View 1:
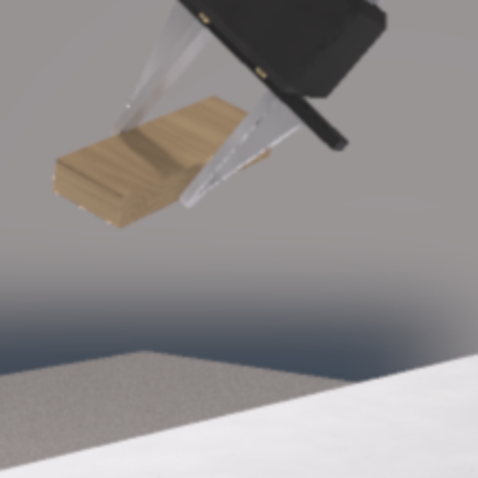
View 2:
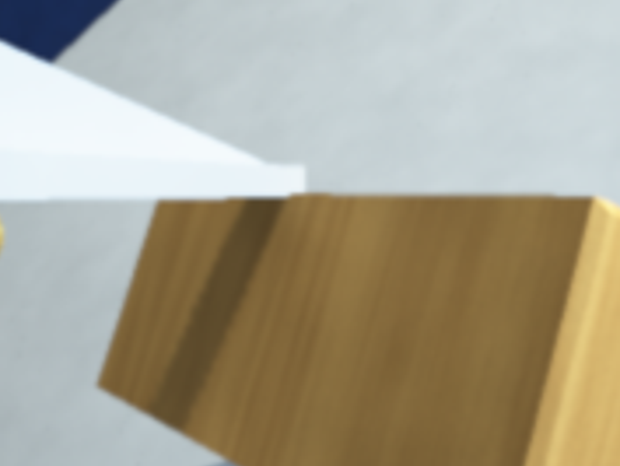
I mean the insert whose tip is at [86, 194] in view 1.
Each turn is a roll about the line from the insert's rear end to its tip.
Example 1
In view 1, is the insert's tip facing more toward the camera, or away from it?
toward
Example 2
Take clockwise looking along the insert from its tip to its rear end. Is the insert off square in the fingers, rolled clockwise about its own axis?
no
